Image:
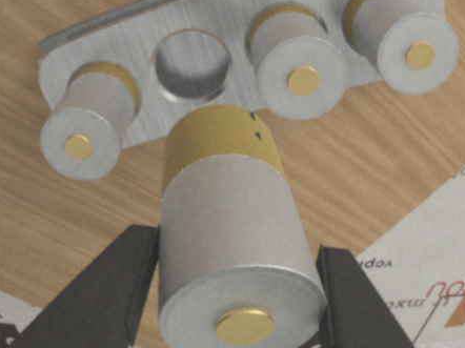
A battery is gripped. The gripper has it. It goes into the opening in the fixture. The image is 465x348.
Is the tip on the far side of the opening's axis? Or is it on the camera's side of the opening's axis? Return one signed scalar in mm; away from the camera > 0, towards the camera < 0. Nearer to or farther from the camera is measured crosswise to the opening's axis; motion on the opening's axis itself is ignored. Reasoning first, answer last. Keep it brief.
Tip at [218, 153], opening at [191, 68]
Gap along the axis ≈ 75.7 mm
Pushed straight in, it lands at [219, 62]
Its miss has a component of 8.0 px towards the camera
Scale that way ≈ 2.06 px/mm
Offset = 8.0 / 2.06 = 3.9 mm
Answer: -3.9
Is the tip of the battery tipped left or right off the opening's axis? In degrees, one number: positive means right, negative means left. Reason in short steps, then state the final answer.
Tip at [218, 153]
50 mm back along its center line: [237, 281]
If it were straight, that would be at [221, 284]
The difference has a component of 15.8 px right
At about 4.76 px/mm, that's 15.8 / 4.76 = 3.3 mm
Its rear end leans asin(3.3 / 50) = 4° that way, so its tip points left
Answer: -4
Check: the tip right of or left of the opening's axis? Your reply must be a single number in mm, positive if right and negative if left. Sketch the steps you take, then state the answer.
Tip at [218, 153], opening at [191, 68]
Gap along the axis ≈ 75.7 mm
Pushed straight in, it lands at [219, 62]
Its miss has a component of 27.9 px right
Scale that way ≈ 2.23 px/mm
Offset = 27.9 / 2.23 = 12.5 mm
Answer: 12.5
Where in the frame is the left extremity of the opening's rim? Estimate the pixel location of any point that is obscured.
[153, 65]
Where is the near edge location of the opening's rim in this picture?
[194, 32]
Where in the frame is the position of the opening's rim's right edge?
[228, 71]
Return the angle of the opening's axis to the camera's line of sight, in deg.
22
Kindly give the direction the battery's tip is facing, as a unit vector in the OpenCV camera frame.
[-0.19, -0.63, 0.75]
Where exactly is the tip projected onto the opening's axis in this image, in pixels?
[176, 161]
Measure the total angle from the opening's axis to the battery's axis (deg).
4
